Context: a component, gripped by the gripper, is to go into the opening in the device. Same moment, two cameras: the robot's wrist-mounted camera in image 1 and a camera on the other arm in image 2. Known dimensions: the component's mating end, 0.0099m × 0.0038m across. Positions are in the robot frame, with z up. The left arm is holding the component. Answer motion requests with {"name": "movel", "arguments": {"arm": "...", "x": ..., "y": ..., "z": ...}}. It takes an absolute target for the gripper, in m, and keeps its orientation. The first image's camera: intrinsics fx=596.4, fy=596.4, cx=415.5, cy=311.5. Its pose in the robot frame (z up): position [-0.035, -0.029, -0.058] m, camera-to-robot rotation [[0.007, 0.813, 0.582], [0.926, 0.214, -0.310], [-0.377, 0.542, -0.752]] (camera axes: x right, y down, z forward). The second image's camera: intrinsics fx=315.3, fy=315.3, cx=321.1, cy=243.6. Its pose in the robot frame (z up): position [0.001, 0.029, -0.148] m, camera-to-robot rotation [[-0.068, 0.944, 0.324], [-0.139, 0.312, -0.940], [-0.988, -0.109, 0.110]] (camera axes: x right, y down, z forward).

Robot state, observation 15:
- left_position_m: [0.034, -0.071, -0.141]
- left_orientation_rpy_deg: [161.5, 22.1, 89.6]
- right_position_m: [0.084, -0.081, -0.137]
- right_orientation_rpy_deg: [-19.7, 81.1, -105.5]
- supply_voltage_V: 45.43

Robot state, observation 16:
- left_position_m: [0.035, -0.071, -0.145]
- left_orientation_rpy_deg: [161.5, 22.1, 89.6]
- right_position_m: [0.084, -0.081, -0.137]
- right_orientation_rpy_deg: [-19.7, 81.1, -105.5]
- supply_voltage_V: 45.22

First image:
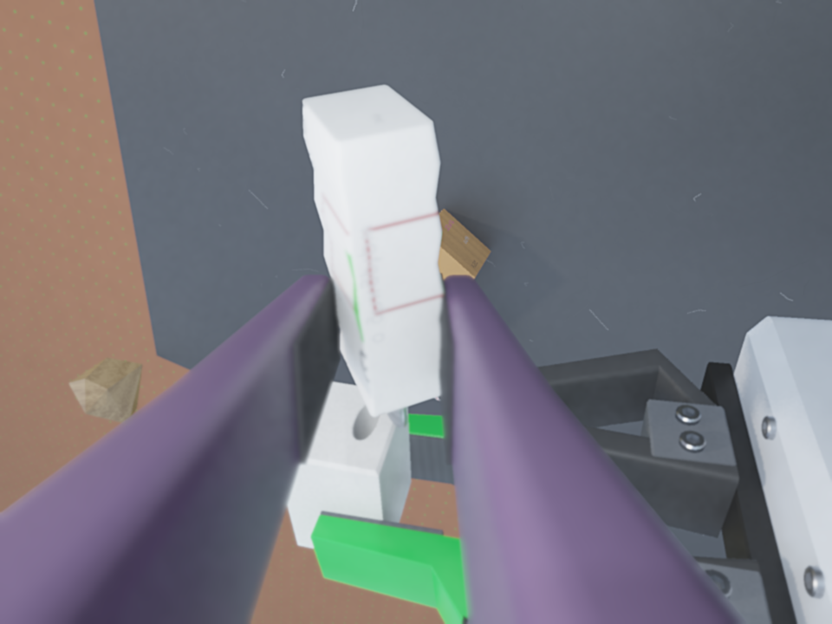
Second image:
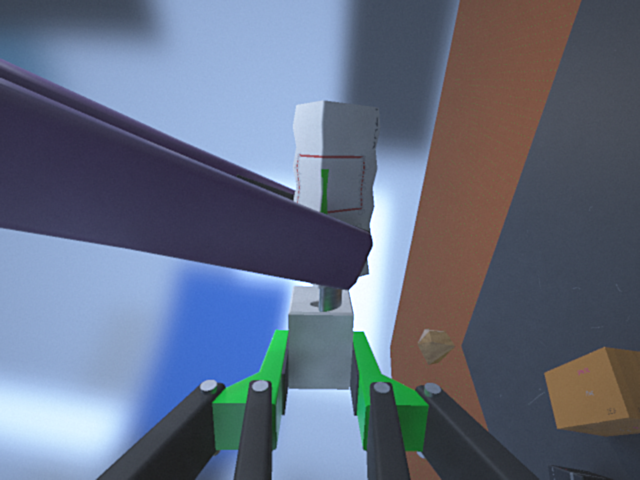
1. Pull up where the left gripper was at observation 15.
[0.034, -0.071, -0.141]
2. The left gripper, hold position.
{"name": "movel", "arguments": {"arm": "left", "x": 0.035, "y": -0.071, "z": -0.145}}
